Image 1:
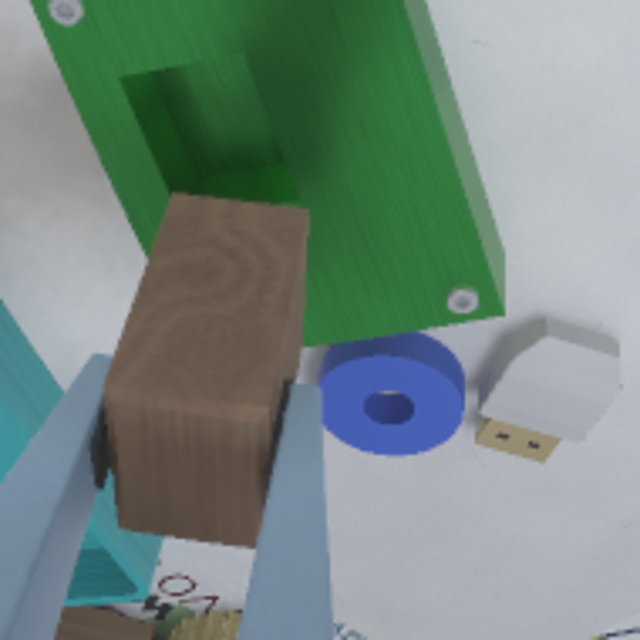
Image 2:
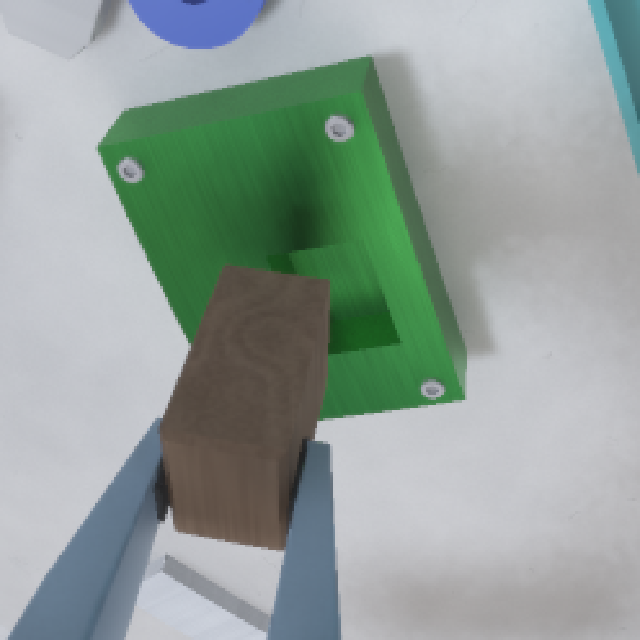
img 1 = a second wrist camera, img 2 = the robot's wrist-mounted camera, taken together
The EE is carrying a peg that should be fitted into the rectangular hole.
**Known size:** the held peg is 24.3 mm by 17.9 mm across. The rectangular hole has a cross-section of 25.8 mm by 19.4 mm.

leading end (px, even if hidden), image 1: (240, 268)
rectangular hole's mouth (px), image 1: (210, 140)
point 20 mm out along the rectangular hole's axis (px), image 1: (180, 223)
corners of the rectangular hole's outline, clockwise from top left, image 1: (118, 77), (243, 52), (300, 199), (181, 219)
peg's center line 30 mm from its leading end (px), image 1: (202, 420)
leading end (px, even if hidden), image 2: (278, 321)
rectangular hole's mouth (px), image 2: (334, 301)
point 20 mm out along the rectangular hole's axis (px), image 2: (319, 370)
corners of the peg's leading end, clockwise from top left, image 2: (233, 266), (324, 279), (321, 372), (236, 359)
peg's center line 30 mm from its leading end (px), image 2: (239, 450)
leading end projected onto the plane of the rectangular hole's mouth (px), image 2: (295, 262)
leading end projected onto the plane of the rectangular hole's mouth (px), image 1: (261, 192)
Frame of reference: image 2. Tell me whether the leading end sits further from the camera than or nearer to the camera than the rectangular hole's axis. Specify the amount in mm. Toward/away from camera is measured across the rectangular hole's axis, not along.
nearer, 6.9 mm
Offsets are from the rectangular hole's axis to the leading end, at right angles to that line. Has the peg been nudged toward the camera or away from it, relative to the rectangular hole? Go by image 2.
Toward it
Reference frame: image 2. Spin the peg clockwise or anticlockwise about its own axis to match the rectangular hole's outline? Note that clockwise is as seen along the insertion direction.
anticlockwise
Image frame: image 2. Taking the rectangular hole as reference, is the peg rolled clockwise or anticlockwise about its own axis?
clockwise
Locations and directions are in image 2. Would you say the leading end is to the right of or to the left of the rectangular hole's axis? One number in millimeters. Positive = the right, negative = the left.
-9.0
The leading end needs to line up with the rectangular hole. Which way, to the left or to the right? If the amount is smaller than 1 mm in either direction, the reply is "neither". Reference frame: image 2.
right
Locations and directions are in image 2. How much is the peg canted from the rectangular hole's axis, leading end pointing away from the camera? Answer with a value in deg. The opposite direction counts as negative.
-2
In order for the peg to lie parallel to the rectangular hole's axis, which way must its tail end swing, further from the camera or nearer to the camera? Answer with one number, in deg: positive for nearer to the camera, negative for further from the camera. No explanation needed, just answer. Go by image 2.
2
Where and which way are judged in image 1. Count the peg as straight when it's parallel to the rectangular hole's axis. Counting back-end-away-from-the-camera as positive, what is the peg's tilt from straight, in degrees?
-2 degrees
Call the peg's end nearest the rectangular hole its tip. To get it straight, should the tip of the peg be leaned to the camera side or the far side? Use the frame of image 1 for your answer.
Lean it 2° to the camera side.
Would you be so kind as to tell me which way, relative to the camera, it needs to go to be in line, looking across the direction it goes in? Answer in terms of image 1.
Toward the camera
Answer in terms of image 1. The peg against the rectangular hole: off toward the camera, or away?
away
